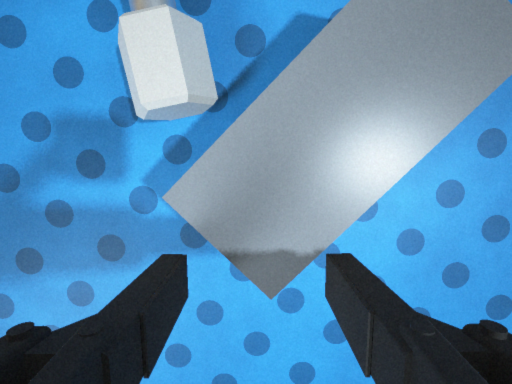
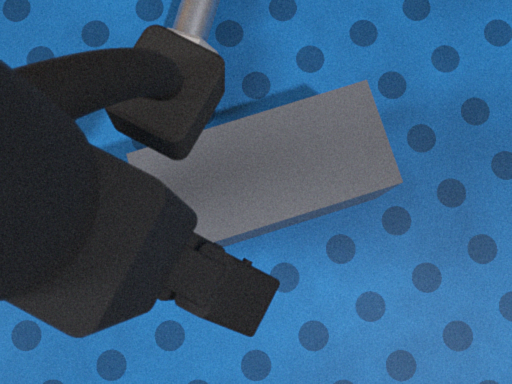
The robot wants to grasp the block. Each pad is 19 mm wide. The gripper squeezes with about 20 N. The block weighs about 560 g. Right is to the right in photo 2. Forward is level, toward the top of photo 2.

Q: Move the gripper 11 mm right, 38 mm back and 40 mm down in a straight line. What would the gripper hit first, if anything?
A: Nothing
